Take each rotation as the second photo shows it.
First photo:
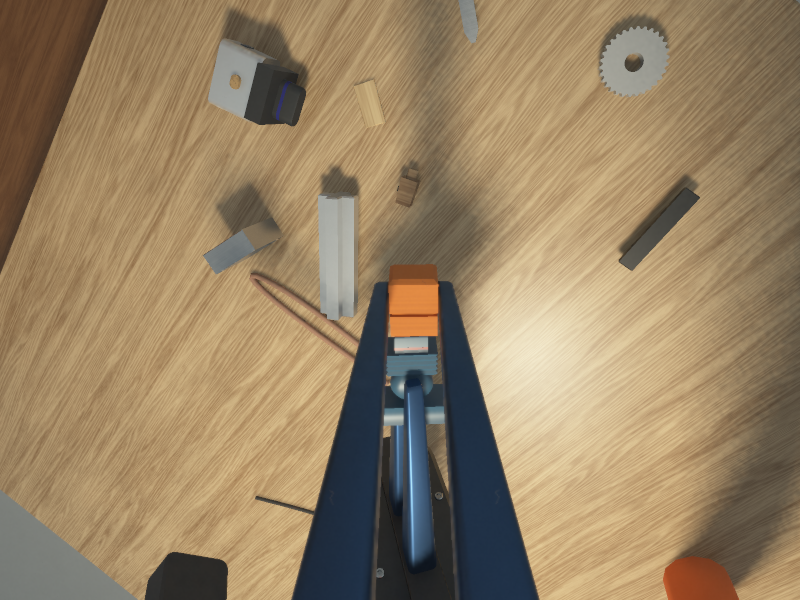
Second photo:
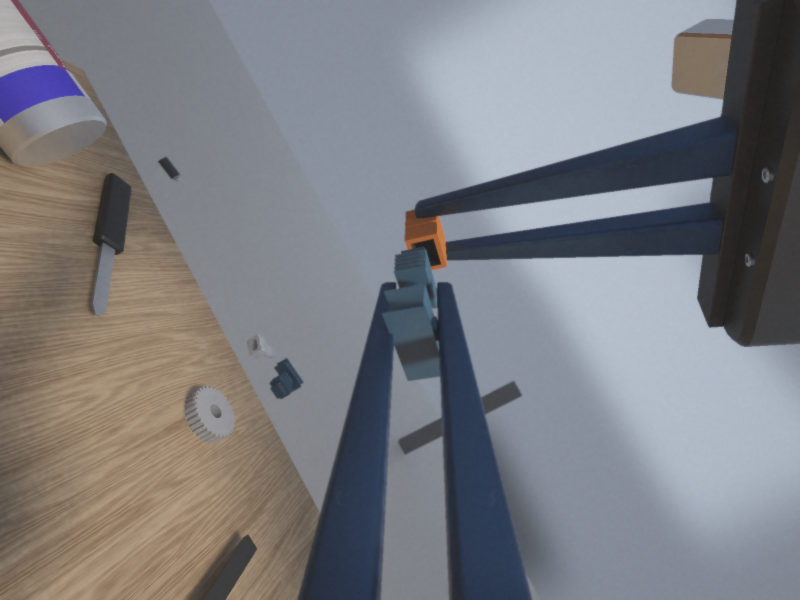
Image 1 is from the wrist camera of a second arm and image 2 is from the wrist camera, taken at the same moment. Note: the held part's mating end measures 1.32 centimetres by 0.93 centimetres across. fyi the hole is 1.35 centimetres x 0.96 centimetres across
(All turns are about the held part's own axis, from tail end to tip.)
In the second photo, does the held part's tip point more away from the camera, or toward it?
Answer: away
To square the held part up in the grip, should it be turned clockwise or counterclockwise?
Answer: clockwise
